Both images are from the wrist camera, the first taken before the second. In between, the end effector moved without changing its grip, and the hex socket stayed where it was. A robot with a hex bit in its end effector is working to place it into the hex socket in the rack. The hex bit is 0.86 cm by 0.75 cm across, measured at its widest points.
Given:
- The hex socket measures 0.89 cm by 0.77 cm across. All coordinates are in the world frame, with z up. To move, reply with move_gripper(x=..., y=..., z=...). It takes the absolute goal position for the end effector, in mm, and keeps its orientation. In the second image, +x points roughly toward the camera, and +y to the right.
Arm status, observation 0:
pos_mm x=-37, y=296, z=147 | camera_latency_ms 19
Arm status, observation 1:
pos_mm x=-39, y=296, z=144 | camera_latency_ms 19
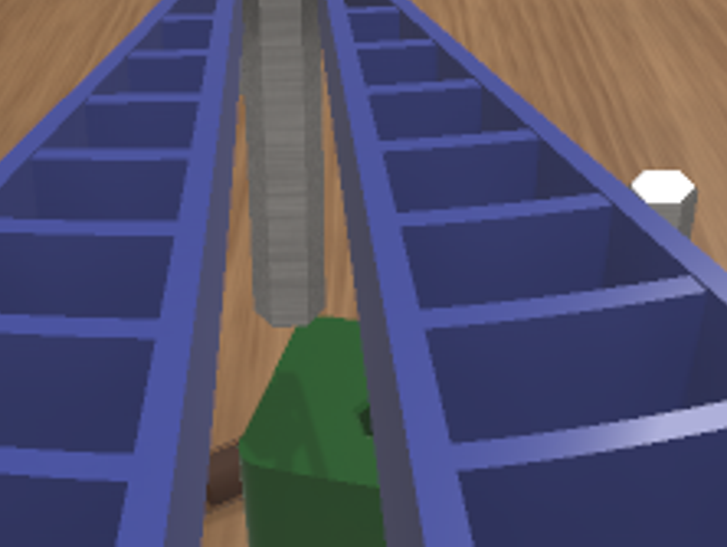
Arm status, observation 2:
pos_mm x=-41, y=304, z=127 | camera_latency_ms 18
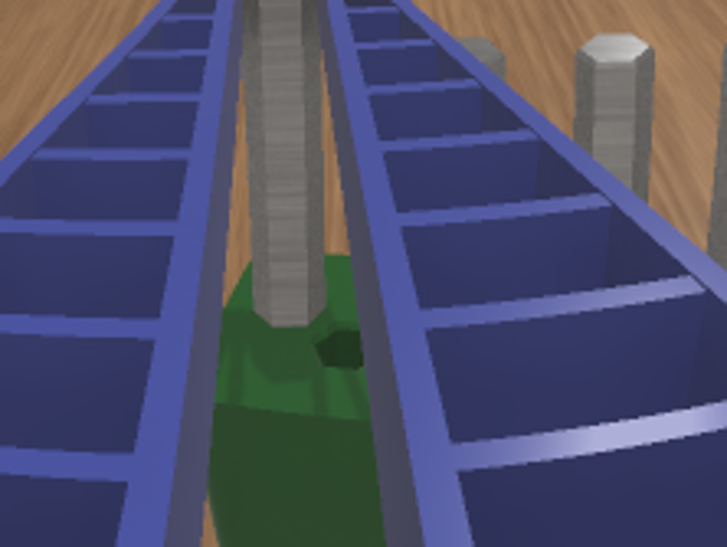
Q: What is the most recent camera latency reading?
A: 18 ms

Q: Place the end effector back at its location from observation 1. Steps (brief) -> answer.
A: Now at x=-41, y=304, z=127
Move by x=2, y=-8, z=17
x: -41 + 2 = -39
y: 304 - 8 = 296
z: 127 + 17 = 144
So: move_gripper(x=-39, y=296, z=144)

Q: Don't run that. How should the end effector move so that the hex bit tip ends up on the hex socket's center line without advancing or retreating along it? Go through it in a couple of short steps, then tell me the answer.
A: Now at x=-41, y=304, z=127
Move by x=-4, y=7, z=0
x: -41 - 4 = -45
y: 304 + 7 = 311
z: 127 + 0 = 127
So: move_gripper(x=-45, y=311, z=127)
